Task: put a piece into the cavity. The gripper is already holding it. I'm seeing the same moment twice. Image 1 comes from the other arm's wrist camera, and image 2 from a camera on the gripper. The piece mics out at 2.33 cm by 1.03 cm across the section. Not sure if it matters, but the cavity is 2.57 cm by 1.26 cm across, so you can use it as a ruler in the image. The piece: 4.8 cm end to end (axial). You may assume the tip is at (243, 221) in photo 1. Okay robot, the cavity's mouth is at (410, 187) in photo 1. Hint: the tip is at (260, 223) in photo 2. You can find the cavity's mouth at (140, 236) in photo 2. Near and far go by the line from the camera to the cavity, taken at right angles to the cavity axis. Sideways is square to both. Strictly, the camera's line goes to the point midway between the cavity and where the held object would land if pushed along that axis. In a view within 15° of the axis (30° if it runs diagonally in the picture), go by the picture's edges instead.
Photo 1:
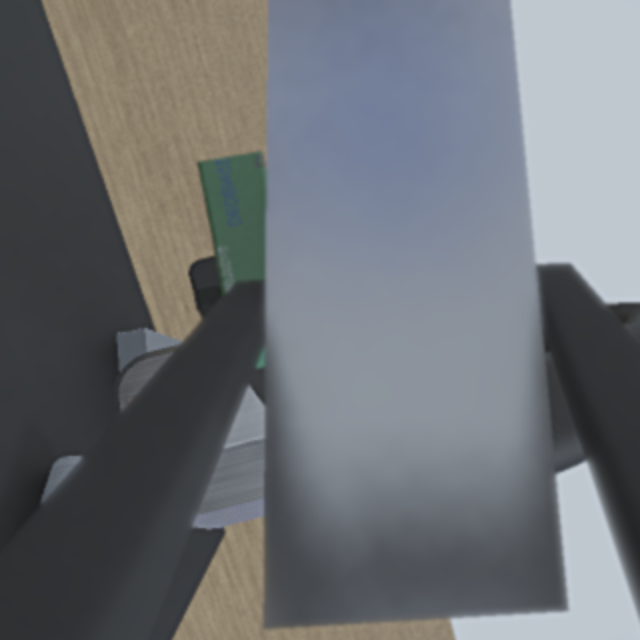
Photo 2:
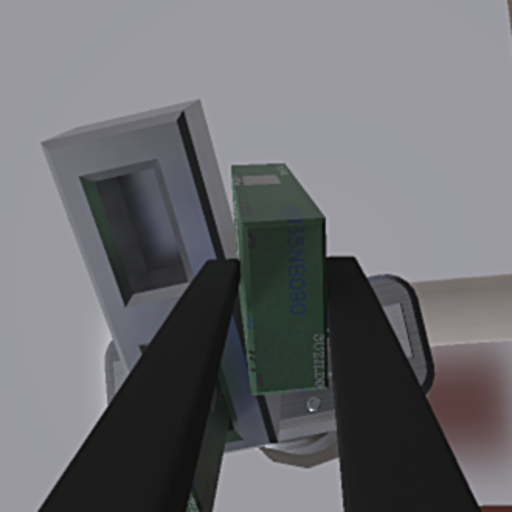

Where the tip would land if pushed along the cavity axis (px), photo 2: (262, 214)
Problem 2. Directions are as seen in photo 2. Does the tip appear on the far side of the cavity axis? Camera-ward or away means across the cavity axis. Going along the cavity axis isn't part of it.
No
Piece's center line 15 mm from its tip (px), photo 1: (252, 255)
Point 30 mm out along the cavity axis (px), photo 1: (418, 260)
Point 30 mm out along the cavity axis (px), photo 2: (97, 290)
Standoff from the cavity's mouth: 7 mm
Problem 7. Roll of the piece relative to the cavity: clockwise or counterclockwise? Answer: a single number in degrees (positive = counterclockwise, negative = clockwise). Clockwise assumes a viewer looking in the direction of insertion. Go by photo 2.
-11
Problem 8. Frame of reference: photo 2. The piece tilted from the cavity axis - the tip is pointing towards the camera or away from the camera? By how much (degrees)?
6 deg away
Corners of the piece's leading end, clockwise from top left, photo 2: (234, 168), (281, 166), (285, 274), (241, 277)
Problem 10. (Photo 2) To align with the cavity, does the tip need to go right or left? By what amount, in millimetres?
20 mm left
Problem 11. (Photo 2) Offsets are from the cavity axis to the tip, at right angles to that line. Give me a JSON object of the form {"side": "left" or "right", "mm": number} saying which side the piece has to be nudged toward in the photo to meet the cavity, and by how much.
{"side": "left", "mm": 20}
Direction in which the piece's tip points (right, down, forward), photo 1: [0.13, -0.28, -0.95]
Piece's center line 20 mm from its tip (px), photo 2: (269, 250)
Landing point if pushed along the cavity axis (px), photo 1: (232, 203)
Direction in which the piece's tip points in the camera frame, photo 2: [-0.15, -0.31, 0.94]
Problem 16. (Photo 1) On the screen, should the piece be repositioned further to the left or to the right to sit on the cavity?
It should be repositioned further to the right.
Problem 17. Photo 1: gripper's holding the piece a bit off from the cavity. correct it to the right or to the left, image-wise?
to the right
